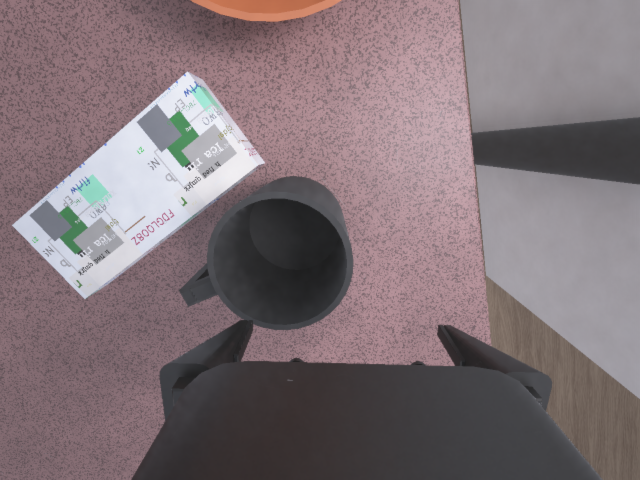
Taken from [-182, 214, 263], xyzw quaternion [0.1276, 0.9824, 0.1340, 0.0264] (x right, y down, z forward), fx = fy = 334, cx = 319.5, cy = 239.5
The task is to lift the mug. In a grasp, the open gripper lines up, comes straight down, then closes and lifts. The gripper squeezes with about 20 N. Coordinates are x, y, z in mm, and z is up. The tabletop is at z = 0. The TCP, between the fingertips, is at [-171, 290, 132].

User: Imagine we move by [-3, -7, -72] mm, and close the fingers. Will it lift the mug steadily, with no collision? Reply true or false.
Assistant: true
